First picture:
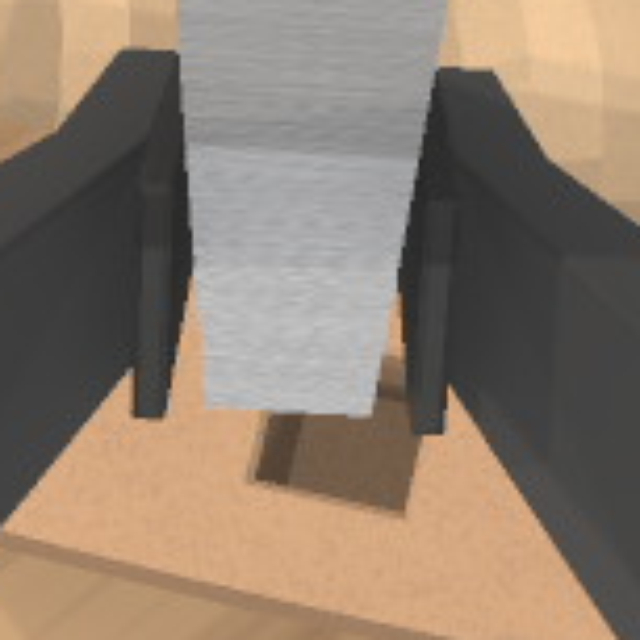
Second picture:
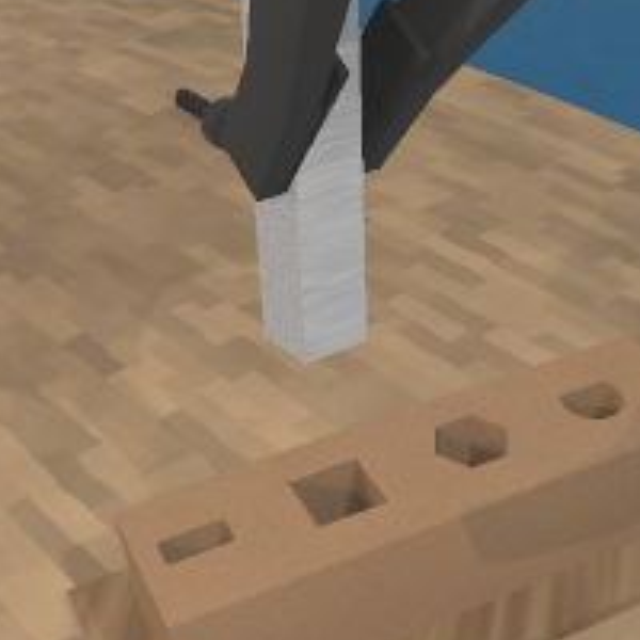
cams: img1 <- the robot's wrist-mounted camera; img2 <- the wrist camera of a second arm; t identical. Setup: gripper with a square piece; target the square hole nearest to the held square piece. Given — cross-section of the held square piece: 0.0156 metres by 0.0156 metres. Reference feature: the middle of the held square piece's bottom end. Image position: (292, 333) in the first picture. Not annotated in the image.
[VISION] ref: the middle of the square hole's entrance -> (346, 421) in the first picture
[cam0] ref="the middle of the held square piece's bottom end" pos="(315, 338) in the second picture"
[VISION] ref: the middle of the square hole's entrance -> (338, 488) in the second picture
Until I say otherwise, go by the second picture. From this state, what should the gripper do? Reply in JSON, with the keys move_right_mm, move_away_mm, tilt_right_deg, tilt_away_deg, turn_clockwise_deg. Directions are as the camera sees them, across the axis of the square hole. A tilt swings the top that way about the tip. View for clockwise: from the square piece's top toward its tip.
{"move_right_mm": 2.2, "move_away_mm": 0.6, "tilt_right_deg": -2, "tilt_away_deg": -8, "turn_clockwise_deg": 11}
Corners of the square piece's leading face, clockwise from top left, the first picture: (215, 252), (376, 261), (370, 416), (205, 407)
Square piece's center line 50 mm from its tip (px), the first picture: (303, 129)
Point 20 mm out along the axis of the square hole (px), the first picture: (333, 388)
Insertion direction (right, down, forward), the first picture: [0.01, 0.38, 0.92]
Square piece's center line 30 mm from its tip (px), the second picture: (308, 207)
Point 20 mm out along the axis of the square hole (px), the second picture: (332, 424)
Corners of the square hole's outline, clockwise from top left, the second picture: (289, 478), (355, 455), (388, 498), (319, 524)
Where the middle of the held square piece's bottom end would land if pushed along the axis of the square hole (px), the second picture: (329, 491)
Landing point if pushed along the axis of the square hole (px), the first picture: (327, 414)
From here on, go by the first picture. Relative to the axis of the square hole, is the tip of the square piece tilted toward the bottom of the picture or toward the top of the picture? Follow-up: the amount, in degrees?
Down, 6°
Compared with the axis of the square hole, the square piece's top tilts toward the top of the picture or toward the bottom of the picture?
Up
